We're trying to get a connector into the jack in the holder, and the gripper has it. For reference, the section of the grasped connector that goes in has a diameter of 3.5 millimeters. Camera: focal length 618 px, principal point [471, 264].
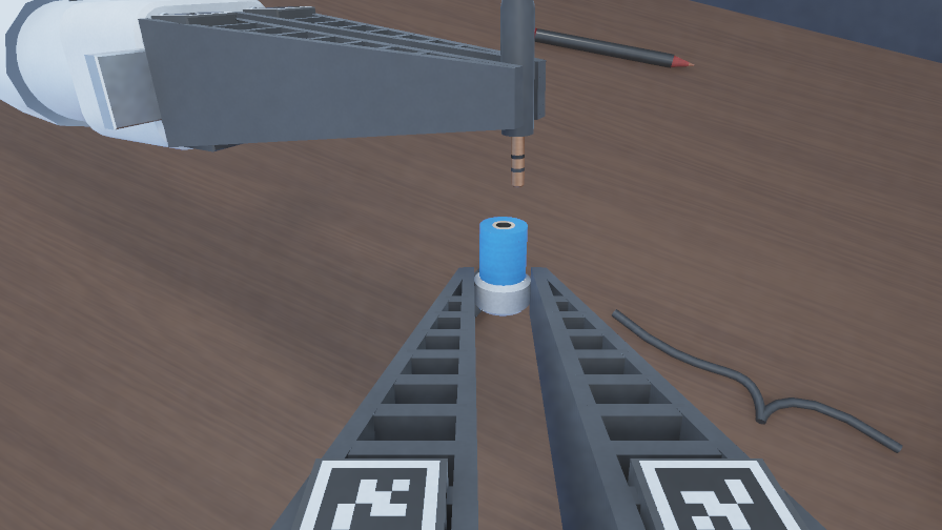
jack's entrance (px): [503, 225]
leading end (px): [517, 186]
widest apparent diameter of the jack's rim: 16 px
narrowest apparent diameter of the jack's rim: 6 px
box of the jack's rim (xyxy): [495, 222, 511, 228]
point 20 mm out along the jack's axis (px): [505, 151]
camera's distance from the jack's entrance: 16.7 cm
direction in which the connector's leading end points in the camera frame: [0.03, 0.91, 0.42]
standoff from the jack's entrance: 10.5 mm
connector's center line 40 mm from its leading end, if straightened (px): [523, 23]
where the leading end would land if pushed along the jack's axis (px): [516, 223]
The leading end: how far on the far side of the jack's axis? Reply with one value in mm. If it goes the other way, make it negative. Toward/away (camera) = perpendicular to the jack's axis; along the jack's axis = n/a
1.6
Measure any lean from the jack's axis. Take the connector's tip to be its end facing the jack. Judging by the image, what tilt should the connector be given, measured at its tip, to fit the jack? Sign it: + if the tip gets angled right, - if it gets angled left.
-1.8°
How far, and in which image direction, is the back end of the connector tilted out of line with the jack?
1.8° to the left
